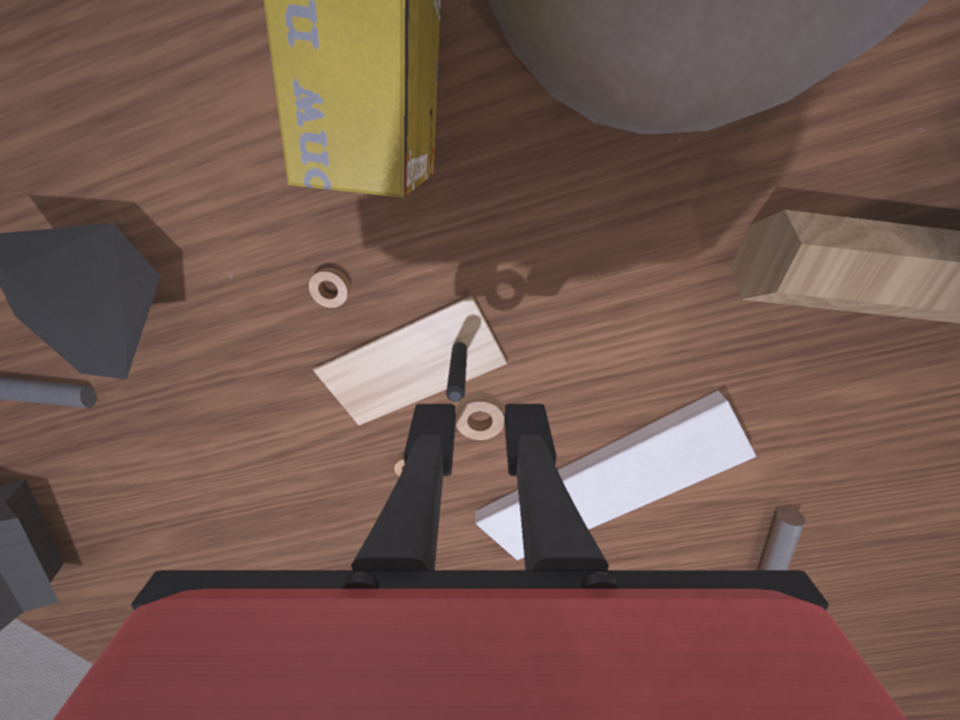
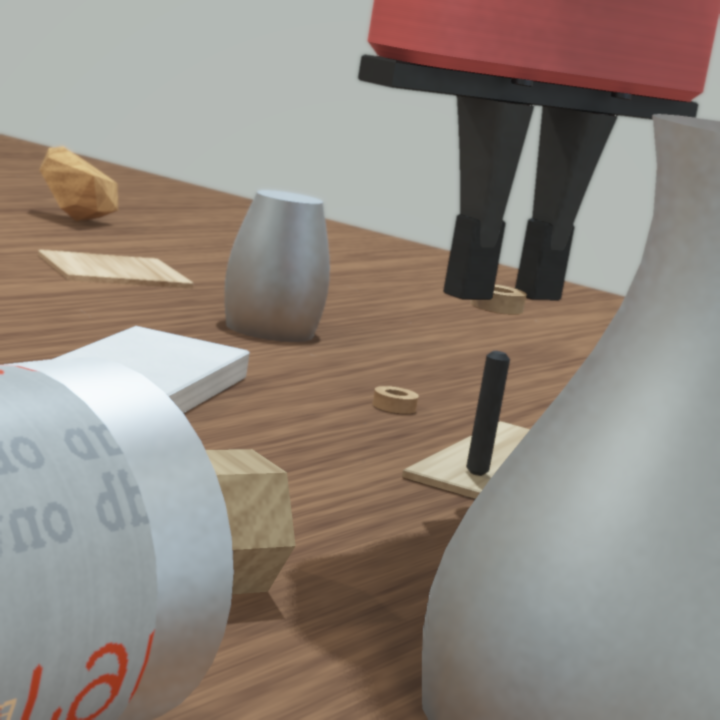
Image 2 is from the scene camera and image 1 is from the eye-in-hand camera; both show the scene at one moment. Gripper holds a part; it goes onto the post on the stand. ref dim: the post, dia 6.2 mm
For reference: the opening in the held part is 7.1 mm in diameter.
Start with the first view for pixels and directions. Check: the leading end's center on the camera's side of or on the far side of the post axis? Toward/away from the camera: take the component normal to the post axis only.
Camera's side
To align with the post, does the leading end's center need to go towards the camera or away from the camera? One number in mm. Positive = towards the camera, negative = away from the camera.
-4.4
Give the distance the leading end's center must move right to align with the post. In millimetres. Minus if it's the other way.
-7.6
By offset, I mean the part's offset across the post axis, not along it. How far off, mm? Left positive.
-7.6 mm
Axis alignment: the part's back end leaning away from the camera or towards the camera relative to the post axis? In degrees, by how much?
0°
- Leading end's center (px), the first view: (479, 410)
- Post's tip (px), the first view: (455, 396)
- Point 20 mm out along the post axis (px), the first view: (451, 439)
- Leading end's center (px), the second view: (496, 308)
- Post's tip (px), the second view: (499, 352)
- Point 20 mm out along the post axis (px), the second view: (513, 275)
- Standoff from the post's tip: 12.4 mm
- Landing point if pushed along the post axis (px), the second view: (487, 357)
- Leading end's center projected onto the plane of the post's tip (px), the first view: (479, 386)
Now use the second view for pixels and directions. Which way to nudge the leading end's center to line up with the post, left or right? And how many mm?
Right, 2.7 mm
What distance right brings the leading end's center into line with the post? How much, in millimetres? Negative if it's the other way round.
2.7
